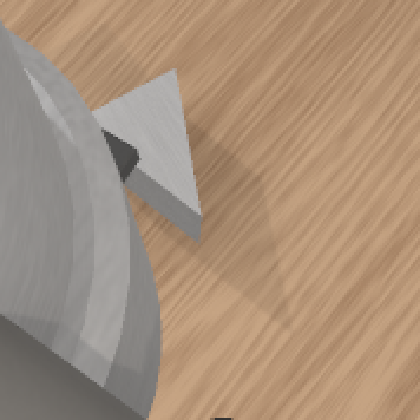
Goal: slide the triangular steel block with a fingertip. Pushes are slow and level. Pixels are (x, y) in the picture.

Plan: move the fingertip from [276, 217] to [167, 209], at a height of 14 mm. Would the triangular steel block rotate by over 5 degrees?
Yes.

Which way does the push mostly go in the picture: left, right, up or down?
left
